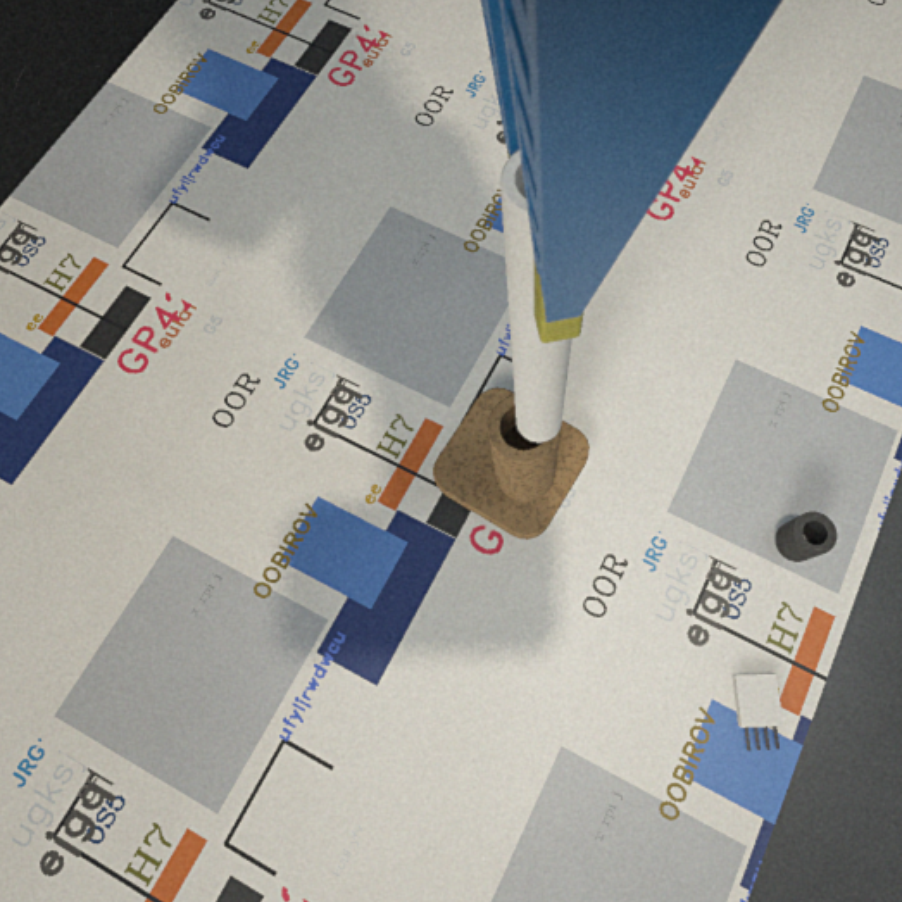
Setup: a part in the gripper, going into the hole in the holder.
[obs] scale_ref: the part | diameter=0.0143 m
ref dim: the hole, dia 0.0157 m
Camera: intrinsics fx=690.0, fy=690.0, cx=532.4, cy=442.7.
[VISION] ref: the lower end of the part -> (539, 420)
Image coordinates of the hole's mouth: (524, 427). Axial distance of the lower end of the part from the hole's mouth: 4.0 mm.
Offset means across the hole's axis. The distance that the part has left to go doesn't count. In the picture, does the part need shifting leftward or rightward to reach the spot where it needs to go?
It needs shifting leftward.
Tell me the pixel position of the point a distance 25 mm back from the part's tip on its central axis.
(539, 391)
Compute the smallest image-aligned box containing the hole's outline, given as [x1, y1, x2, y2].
[499, 404, 548, 450]
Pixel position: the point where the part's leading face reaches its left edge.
(516, 420)
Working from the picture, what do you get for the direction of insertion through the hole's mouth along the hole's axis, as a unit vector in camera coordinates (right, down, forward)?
[0.00, 0.30, 0.95]
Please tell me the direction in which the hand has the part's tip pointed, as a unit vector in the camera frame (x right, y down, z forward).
[0.00, 0.30, 0.95]
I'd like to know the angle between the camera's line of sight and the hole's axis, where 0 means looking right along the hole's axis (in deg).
18.6
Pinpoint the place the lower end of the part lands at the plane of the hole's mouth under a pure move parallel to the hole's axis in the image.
(538, 424)
